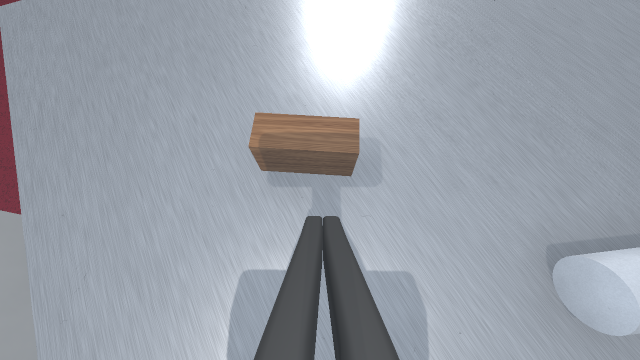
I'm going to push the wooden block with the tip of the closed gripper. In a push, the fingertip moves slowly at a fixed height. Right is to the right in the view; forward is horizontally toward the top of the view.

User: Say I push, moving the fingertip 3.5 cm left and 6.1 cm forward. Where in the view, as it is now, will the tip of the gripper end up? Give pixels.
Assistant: (271, 140)

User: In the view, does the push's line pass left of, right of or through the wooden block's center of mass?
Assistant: Left of it

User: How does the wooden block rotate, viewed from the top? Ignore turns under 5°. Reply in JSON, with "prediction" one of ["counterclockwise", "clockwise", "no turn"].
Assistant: {"prediction": "clockwise"}

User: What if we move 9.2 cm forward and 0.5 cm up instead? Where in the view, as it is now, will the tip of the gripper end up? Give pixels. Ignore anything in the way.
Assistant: (322, 99)

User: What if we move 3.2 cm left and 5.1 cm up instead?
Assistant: (243, 206)

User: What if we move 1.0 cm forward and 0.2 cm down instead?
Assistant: (322, 214)

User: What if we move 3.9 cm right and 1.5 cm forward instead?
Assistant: (384, 206)

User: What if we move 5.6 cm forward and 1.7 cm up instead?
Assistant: (322, 134)

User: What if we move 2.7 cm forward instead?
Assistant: (322, 187)
